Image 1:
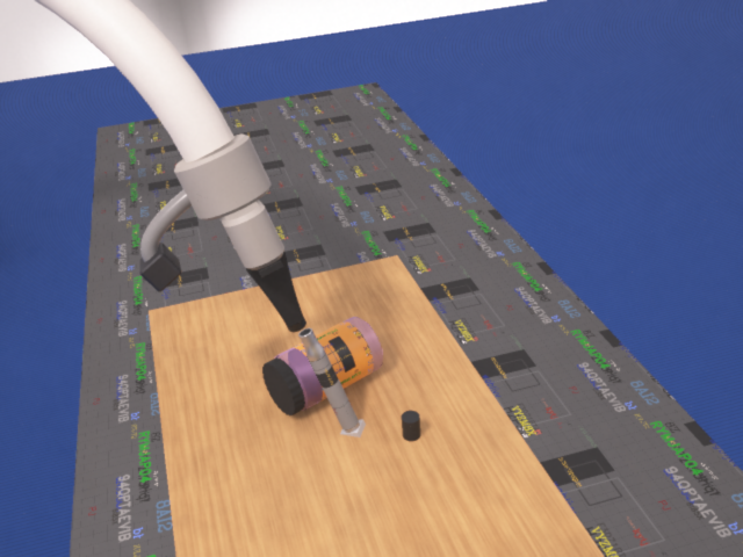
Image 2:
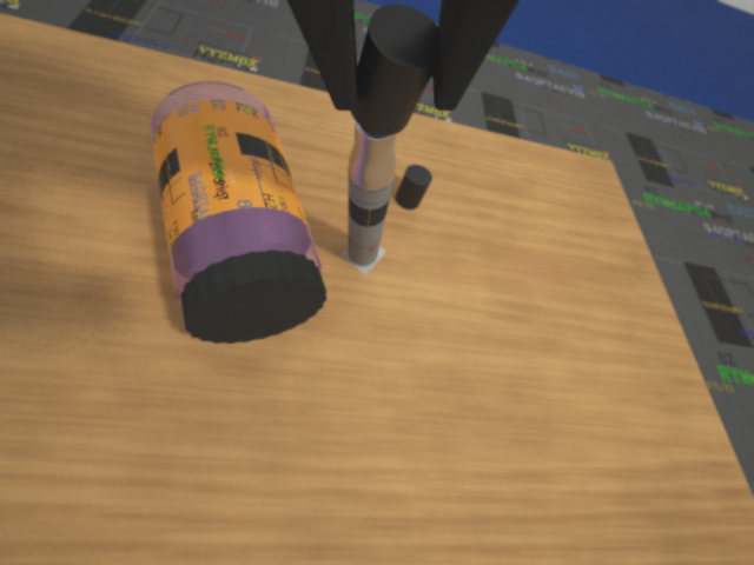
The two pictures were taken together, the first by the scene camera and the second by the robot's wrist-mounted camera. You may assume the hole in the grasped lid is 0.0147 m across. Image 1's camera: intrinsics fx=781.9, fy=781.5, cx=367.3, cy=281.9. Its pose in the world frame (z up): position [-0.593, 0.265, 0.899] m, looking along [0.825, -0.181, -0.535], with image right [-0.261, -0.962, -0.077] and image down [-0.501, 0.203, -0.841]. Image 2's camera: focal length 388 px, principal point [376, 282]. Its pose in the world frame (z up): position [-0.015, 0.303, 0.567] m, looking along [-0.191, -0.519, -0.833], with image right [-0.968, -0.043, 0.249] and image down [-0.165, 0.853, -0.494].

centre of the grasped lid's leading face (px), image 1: [297, 325]
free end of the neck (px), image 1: [305, 332]
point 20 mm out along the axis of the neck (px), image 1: [296, 313]
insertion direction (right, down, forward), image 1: [0.36, 0.83, 0.42]
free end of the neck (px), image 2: [376, 120]
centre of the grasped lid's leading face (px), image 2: [379, 108]
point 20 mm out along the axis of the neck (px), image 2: [382, 65]
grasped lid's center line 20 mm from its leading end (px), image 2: [402, 47]
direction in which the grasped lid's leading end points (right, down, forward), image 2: [-0.25, 0.27, 0.93]
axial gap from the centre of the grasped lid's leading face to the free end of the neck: 9.4 mm
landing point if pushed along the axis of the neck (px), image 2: [377, 131]
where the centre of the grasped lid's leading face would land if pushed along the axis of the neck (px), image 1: [301, 334]

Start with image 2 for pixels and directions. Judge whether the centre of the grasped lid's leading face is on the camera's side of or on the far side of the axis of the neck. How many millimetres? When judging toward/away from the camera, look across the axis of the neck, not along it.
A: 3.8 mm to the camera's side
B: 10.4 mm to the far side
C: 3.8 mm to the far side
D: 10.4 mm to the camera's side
A

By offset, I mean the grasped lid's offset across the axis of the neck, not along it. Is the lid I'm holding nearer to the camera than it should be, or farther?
It's nearer than it should be.

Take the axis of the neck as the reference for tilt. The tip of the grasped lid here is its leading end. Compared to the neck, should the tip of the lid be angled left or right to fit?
Right.

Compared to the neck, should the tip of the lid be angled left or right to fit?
Right.

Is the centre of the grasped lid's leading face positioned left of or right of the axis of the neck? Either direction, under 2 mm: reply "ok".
ok

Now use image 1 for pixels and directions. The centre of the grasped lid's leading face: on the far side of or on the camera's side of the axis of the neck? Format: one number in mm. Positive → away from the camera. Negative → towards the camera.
-0.2
